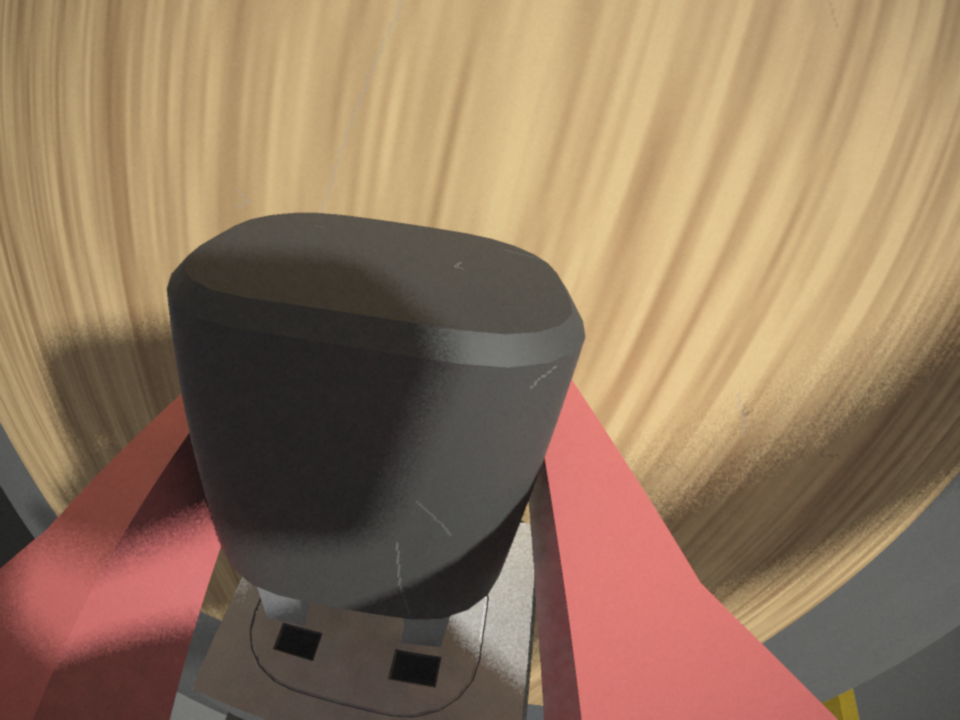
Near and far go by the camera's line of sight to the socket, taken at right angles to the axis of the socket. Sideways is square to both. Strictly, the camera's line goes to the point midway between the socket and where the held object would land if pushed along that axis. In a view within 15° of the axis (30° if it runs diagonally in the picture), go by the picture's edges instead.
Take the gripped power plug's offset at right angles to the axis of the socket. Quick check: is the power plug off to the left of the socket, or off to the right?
It's off to the right.
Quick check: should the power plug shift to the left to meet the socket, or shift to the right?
It should shift to the left.
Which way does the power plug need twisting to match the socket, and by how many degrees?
Clockwise, 7°
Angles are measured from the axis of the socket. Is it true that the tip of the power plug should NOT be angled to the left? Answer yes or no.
yes
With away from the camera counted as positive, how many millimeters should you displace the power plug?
-2.0 mm
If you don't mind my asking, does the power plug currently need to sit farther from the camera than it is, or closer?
closer
